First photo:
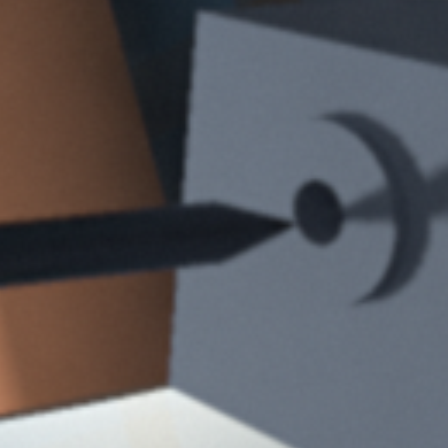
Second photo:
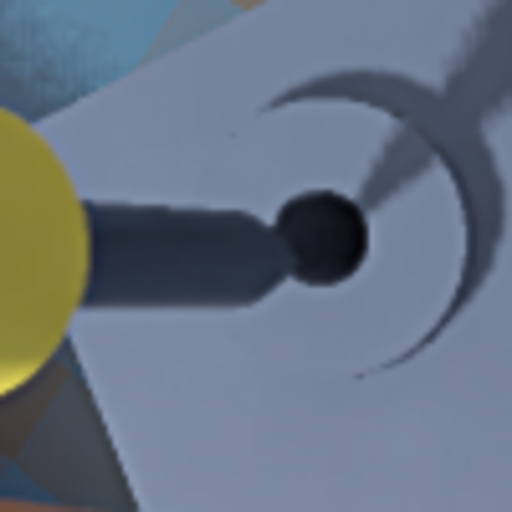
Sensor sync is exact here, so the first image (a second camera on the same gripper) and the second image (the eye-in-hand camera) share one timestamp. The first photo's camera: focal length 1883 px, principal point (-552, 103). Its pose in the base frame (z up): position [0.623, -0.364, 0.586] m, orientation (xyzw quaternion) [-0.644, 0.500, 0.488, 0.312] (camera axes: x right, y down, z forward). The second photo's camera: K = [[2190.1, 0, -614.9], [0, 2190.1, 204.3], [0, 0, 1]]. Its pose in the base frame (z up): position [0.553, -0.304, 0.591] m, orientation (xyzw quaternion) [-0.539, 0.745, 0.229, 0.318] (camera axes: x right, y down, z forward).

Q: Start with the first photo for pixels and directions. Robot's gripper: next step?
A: Move the gripped tool 0.7 mm toward the top of the picture and 1.1 mm nearer to the camera. Then guide it straight in.
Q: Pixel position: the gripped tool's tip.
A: (290, 224)
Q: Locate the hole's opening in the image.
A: (318, 212)
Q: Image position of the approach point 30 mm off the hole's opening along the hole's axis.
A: (7, 254)
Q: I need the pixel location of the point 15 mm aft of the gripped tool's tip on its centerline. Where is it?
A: (141, 240)
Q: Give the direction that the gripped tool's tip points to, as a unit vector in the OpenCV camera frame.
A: [0.94, -0.06, 0.34]
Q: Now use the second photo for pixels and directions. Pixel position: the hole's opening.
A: (319, 238)
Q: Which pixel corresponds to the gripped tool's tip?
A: (298, 261)
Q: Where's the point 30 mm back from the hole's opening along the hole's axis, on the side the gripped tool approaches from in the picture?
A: (40, 243)
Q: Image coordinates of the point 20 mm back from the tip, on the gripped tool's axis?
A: (118, 255)
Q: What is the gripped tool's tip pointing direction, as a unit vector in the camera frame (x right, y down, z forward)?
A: [0.72, 0.03, 0.69]
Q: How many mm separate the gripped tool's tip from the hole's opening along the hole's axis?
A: 1.9 mm
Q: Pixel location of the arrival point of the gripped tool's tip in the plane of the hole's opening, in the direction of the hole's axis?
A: (313, 260)
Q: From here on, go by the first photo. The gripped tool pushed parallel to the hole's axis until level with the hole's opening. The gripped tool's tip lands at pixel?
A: (309, 222)
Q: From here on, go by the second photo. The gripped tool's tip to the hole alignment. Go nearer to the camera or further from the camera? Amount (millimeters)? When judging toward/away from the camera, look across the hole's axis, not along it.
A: 0.4 mm nearer
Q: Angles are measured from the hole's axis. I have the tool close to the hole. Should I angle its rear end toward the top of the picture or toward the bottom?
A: Bottom
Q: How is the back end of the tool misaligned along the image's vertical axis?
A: Tilted up
